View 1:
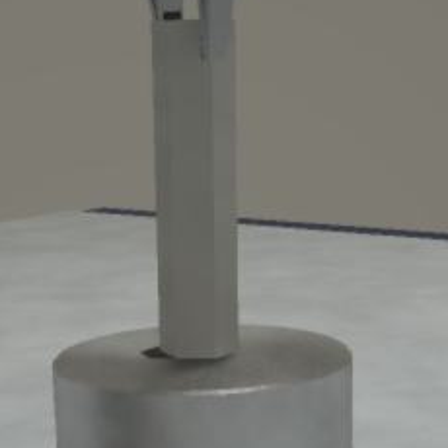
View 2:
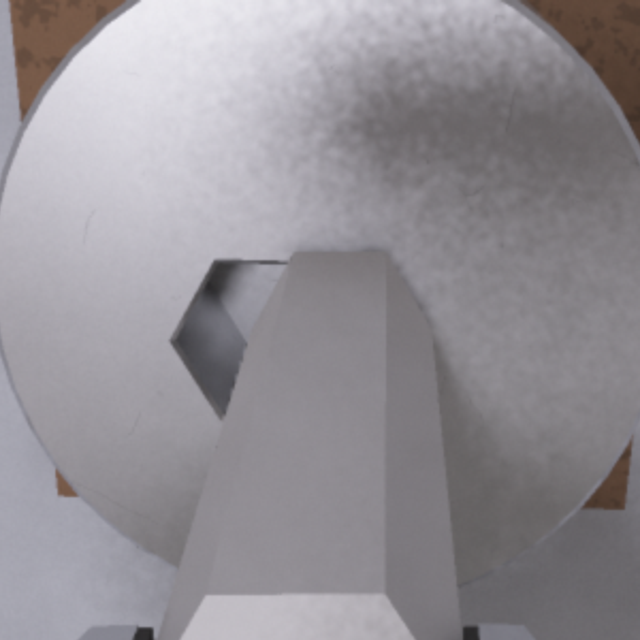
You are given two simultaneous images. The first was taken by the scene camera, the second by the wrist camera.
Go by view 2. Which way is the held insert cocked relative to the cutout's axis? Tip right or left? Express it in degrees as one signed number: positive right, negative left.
0
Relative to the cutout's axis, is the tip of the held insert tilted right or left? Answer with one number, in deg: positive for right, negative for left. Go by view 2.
0
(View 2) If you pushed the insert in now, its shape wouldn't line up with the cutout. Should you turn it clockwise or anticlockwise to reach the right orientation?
Turn it clockwise.
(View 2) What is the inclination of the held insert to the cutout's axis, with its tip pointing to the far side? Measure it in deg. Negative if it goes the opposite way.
+1
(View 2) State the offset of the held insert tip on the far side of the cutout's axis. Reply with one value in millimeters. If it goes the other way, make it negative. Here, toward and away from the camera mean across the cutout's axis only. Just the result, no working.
-6
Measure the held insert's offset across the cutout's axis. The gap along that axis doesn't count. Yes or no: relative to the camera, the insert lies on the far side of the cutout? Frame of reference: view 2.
No
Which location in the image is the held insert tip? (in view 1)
[199, 350]
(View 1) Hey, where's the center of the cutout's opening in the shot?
[177, 350]
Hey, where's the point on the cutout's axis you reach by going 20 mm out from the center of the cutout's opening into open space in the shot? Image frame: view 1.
[175, 296]
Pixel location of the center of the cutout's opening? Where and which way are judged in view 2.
[266, 343]
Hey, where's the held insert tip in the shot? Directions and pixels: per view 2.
[341, 329]
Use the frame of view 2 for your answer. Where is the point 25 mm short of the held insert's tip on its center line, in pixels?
[336, 380]
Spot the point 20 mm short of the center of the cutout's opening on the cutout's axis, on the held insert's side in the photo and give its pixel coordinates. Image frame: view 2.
[254, 385]
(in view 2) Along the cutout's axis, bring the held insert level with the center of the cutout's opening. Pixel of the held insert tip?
[342, 325]
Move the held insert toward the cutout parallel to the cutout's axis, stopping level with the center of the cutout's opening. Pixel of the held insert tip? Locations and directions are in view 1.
[199, 355]
